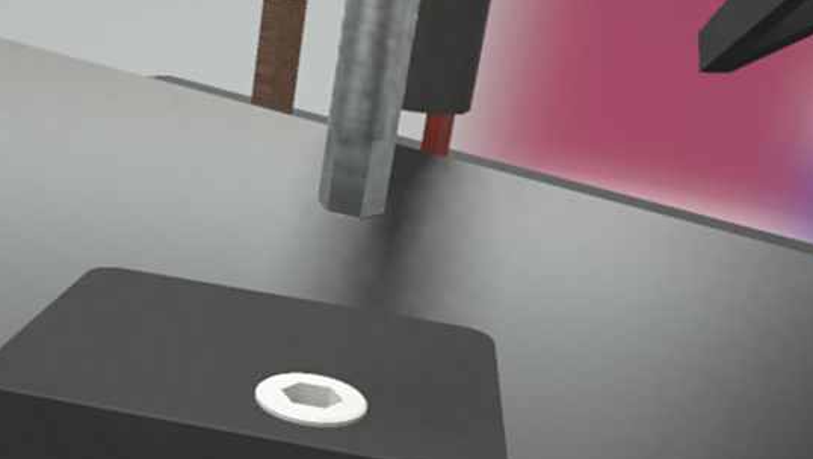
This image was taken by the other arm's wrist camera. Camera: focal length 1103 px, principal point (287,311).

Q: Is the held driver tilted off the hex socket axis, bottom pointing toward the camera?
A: no

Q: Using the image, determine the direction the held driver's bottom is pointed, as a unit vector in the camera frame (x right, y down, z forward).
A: [-0.12, 0.91, 0.40]

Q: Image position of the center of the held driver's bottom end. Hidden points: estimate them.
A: (349,210)

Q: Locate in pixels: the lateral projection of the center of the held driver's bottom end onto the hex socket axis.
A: (341,201)

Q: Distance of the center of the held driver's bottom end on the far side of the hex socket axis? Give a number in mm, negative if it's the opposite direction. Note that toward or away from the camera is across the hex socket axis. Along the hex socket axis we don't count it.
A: -4.2

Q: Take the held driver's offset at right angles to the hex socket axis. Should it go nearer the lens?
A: No

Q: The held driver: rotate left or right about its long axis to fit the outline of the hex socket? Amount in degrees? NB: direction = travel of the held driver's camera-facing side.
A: right, 7°

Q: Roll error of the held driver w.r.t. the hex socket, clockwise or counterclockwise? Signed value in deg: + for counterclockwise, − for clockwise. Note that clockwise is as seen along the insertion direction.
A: -7

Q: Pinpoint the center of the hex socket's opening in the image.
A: (312,395)

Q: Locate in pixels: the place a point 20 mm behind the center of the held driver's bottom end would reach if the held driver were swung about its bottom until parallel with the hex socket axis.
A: (375,45)

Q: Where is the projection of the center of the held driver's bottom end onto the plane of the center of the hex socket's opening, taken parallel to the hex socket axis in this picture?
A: (319,408)

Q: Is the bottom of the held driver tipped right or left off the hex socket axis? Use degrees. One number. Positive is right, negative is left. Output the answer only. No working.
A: 0

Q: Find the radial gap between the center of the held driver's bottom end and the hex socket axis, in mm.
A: 4.3 mm
